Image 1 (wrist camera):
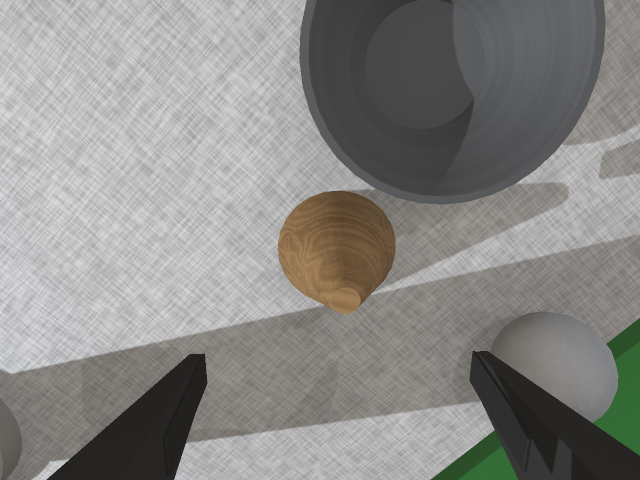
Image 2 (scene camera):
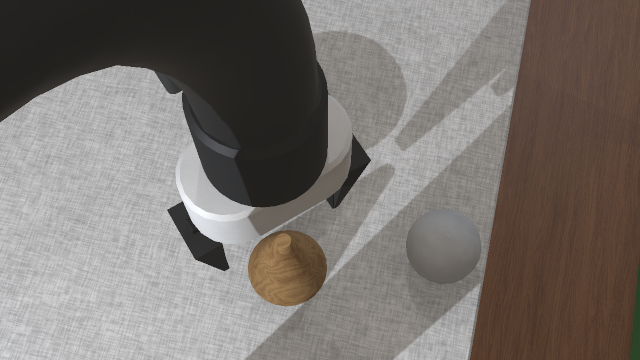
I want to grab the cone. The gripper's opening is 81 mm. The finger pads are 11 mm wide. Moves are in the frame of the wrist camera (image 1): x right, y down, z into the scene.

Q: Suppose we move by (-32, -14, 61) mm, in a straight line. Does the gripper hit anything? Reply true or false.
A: true

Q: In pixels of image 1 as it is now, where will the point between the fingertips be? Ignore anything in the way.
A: (261, 295)

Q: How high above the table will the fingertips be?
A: 43 mm

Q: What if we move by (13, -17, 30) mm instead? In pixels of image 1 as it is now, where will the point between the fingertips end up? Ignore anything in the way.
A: (368, 299)

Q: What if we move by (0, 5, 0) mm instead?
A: (339, 383)
